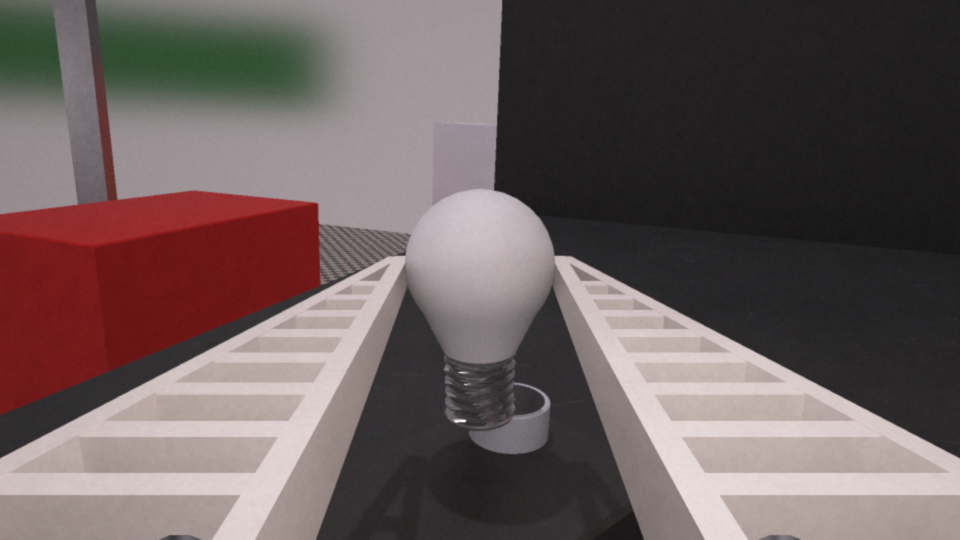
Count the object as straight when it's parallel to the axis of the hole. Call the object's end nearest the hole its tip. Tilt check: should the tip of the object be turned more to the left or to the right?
left

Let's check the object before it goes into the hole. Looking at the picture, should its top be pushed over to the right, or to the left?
Right

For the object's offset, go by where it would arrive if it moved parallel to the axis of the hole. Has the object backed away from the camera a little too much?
No

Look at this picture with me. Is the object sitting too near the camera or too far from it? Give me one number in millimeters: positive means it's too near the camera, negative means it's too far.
+10.4 mm

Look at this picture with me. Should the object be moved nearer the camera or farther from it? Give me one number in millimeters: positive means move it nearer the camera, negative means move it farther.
-10.4 mm

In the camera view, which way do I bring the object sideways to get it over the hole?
To the right

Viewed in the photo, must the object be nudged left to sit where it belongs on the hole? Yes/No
No
